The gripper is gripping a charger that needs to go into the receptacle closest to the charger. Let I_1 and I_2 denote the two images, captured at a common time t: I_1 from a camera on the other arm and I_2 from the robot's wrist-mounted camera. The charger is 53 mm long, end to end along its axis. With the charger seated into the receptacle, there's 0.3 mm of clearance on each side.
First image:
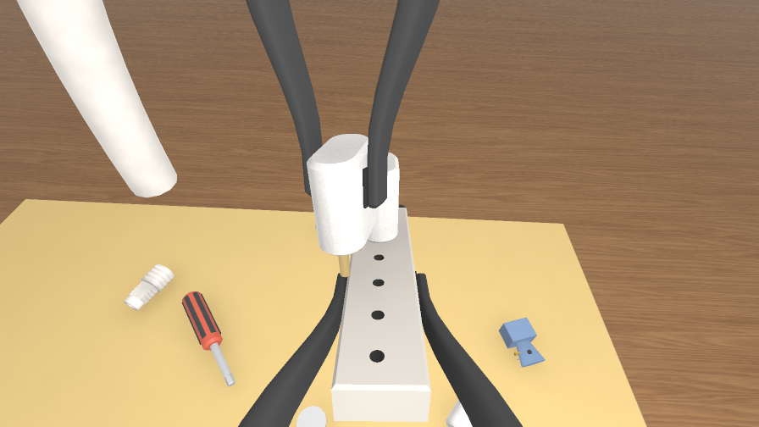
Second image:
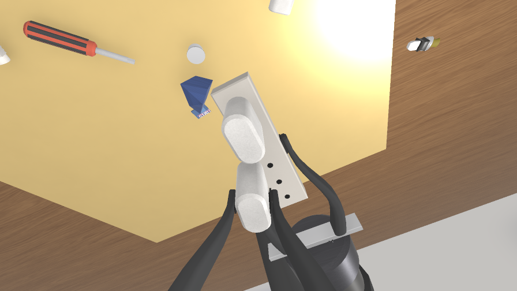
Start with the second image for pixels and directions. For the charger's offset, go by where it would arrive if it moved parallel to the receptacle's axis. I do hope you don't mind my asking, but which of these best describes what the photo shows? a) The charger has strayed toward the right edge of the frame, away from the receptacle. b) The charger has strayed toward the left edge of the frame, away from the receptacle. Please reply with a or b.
b

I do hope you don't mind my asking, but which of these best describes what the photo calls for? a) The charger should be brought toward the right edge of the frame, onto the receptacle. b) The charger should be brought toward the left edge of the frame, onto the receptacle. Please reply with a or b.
a

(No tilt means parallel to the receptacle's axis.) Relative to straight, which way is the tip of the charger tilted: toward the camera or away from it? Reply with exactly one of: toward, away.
toward

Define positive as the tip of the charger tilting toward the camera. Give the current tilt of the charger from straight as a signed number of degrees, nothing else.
4

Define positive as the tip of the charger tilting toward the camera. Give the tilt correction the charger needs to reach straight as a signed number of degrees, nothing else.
-4

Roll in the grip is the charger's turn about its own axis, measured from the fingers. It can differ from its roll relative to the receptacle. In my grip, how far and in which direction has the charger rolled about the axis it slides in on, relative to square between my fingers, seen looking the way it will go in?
14° counterclockwise

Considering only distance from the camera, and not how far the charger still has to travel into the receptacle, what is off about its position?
It is too far from the camera

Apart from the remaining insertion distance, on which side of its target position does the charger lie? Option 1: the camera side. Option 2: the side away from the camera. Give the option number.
2

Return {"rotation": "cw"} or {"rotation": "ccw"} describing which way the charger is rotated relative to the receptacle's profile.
{"rotation": "cw"}

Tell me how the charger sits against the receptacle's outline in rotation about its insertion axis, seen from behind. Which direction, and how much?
Clockwise, 13 degrees
